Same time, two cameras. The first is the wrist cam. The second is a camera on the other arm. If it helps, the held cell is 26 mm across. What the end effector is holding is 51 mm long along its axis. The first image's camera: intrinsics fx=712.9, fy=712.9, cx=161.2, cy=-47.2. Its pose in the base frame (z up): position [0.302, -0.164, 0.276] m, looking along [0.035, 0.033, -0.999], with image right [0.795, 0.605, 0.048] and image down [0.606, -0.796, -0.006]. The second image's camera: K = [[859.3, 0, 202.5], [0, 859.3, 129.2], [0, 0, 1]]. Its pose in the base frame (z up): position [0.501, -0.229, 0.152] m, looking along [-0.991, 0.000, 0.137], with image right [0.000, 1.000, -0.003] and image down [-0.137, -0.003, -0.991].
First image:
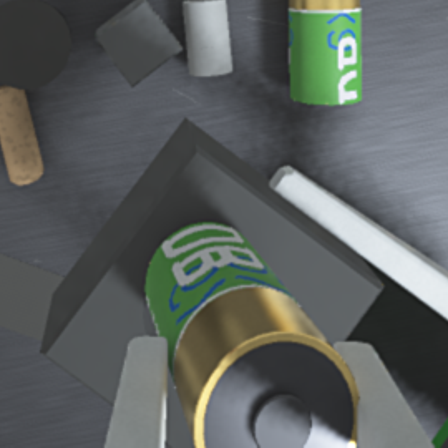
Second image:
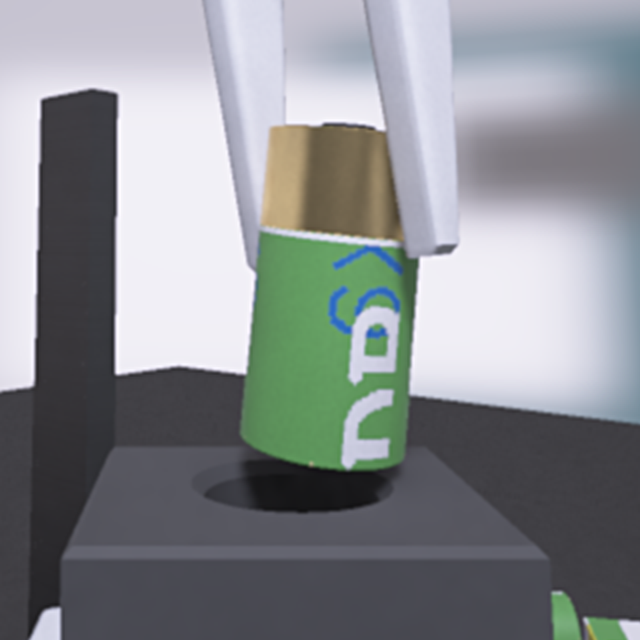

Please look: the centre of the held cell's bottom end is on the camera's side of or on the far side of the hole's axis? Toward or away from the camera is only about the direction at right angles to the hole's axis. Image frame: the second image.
far side
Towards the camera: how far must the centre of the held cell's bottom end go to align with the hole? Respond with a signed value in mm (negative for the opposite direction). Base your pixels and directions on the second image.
7.3
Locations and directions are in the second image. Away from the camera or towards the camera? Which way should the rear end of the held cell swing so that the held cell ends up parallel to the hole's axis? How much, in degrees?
4° away
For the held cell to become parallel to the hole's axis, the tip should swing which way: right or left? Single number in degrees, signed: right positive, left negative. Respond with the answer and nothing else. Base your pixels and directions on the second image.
6
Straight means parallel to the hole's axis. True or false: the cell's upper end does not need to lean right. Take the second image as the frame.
true
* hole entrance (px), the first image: (210, 311)
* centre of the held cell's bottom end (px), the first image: (204, 282)
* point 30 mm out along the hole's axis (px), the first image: (230, 393)
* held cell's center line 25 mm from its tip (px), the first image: (235, 339)
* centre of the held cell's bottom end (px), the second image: (321, 443)
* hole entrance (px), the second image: (291, 482)
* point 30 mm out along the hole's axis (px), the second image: (288, 281)
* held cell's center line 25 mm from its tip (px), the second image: (334, 286)
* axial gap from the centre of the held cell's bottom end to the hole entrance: 4.2 mm
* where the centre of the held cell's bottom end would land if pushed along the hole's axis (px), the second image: (321, 471)
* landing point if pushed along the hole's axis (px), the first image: (202, 274)
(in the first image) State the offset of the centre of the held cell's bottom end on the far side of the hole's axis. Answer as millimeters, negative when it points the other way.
-8.7
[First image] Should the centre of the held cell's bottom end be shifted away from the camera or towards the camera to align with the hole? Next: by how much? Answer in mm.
8.7 mm away
